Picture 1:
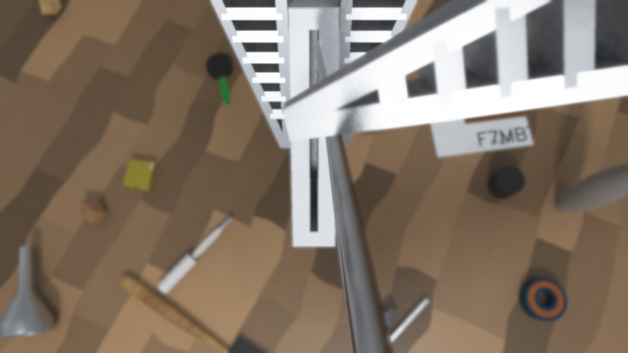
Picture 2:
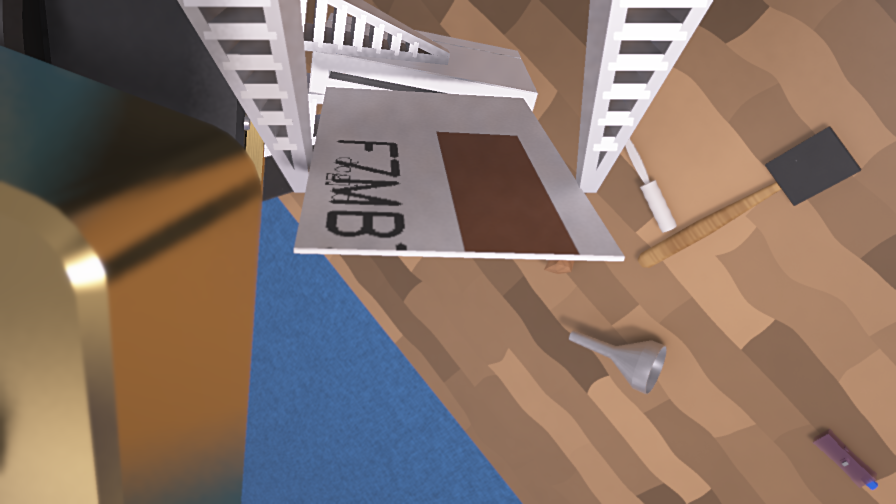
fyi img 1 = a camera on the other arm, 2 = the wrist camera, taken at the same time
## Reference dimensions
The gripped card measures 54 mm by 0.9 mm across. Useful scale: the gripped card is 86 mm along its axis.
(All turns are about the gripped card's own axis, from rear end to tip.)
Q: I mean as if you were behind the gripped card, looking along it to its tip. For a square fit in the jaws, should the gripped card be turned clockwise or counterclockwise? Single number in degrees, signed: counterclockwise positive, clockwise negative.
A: +5.0

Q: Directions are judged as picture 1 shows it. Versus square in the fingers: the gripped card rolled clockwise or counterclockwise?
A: Clockwise
